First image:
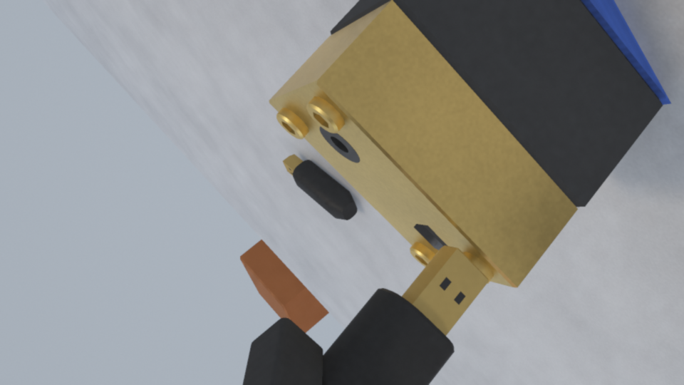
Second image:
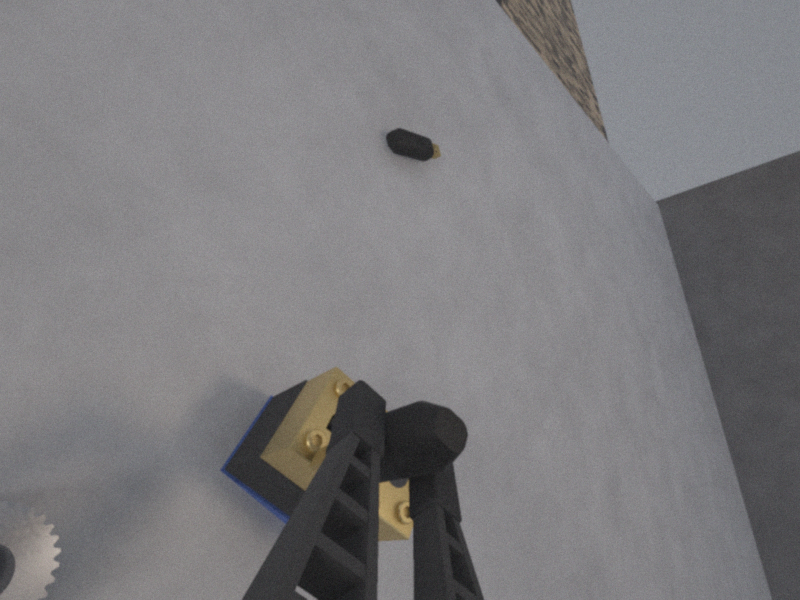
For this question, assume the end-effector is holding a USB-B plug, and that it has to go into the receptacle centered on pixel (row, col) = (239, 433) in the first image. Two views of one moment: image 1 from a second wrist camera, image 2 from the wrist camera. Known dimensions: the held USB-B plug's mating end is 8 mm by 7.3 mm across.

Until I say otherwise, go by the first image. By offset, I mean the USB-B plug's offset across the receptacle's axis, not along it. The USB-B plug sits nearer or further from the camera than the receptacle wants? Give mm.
Nearer, 12.2 mm.
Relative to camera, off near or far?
Near
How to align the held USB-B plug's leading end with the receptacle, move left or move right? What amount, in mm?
6.3 mm left
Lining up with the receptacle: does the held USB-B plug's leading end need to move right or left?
left
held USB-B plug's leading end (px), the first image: [462, 260]
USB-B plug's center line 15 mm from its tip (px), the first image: [405, 331]
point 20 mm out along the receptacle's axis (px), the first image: [363, 323]
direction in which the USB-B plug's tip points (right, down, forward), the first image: [0.64, -0.74, 0.22]
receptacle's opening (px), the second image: [341, 425]
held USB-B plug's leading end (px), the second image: [324, 463]
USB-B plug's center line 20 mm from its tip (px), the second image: [367, 452]
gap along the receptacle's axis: 2.9 mm
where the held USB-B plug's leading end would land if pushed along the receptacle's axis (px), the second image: [319, 465]
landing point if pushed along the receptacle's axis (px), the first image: [473, 247]
